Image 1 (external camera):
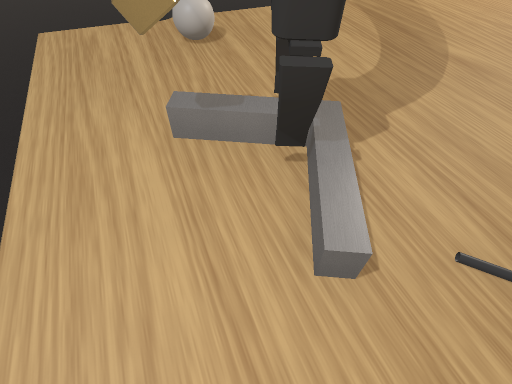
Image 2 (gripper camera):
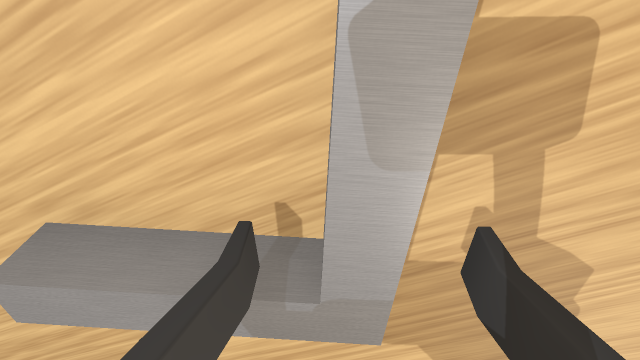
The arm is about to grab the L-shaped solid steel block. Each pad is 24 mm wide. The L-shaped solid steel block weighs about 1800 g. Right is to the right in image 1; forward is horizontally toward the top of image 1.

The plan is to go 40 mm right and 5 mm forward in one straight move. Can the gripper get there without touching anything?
No
